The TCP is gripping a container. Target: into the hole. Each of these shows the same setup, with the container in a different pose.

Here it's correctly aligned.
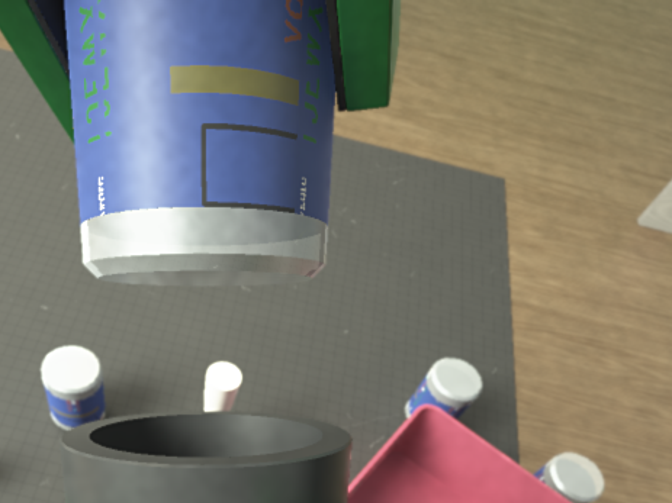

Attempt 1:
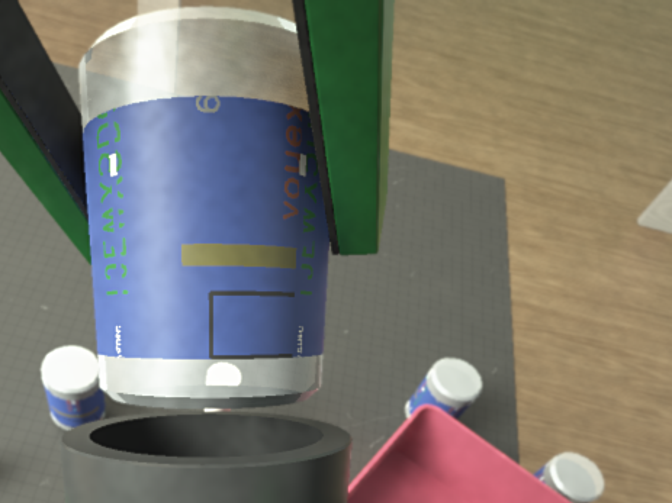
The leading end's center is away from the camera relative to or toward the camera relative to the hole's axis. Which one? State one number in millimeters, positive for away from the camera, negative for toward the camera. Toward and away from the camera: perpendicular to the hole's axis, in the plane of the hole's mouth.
2.4
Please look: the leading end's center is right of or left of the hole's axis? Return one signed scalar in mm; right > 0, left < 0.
0.9

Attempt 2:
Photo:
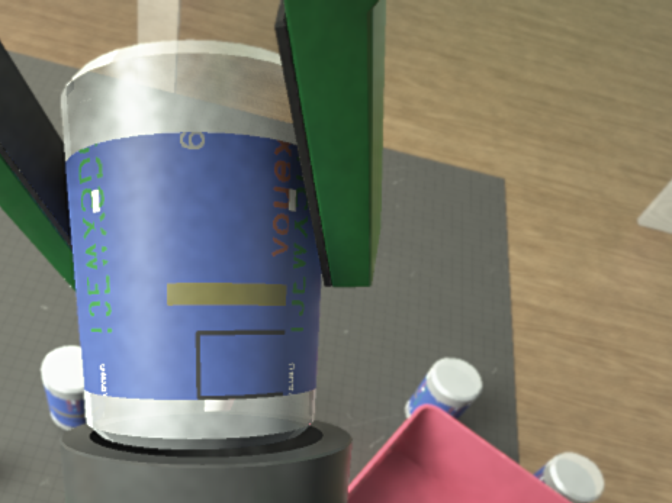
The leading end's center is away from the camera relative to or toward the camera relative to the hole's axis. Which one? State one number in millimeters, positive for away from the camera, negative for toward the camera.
-2.5
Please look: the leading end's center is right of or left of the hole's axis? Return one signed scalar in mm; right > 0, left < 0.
-1.0

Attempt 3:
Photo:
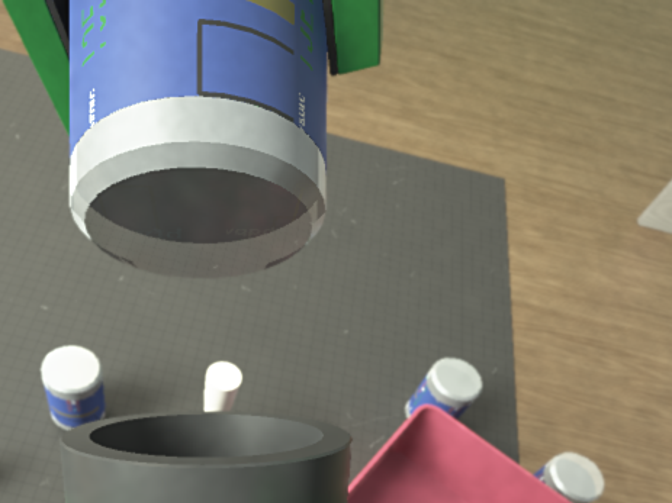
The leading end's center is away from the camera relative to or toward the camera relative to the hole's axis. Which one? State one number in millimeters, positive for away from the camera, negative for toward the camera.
-3.2
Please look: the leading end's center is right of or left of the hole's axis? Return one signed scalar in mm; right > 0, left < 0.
-1.0

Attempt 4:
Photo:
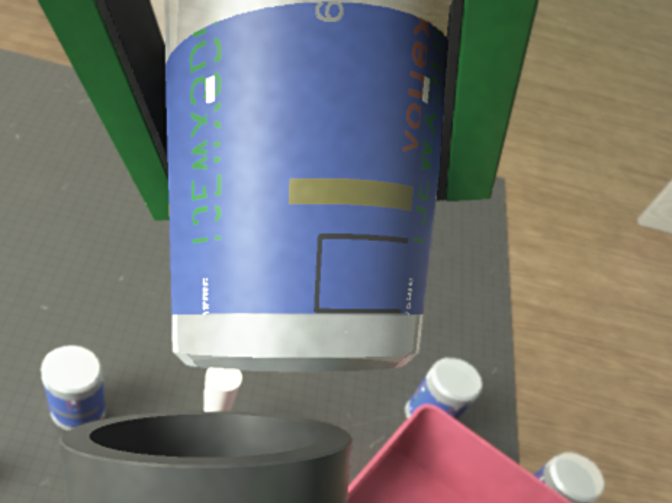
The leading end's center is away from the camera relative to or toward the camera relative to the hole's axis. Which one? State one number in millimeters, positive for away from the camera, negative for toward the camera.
-4.9
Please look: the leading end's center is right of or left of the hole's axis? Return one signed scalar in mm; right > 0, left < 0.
14.9

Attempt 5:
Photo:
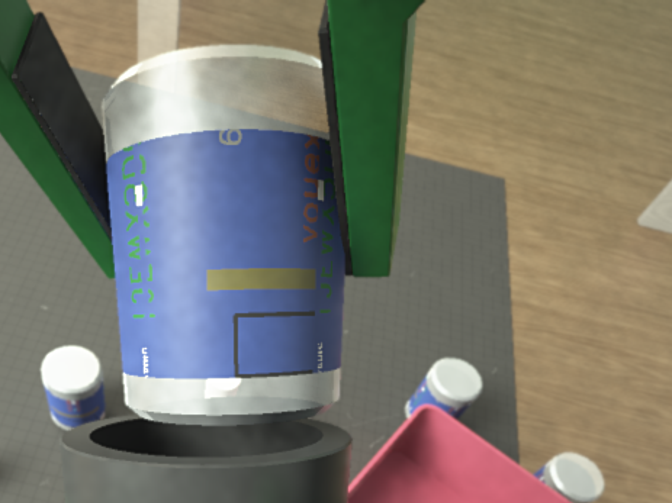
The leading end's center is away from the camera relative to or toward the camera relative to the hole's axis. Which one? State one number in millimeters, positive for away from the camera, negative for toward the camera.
5.2
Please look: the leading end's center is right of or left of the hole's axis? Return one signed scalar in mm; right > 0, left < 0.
4.8

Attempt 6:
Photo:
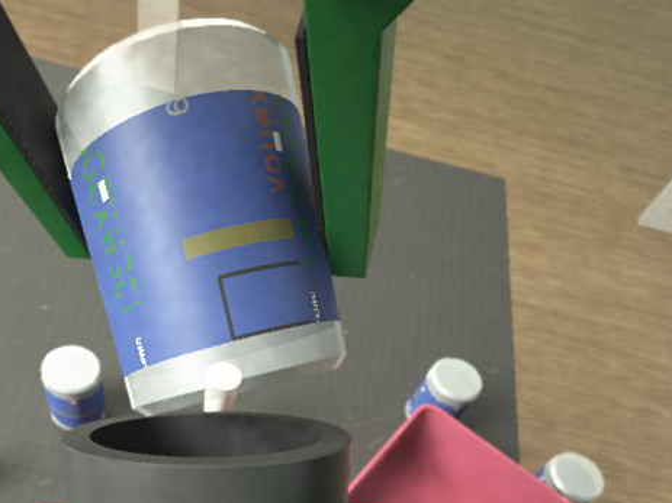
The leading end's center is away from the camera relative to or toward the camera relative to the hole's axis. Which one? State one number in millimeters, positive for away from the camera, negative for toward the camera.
3.1
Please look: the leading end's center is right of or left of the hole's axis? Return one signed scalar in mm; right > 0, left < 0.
6.3

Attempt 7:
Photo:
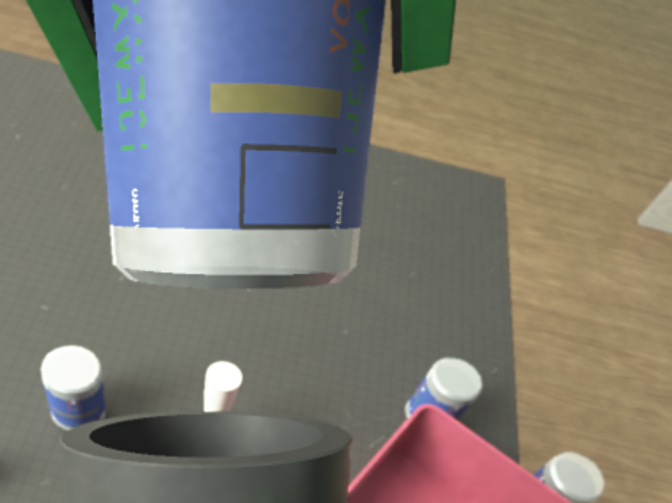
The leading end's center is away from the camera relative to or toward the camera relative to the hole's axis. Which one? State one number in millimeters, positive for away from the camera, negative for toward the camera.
-0.1
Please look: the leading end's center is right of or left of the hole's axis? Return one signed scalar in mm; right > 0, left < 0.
4.9
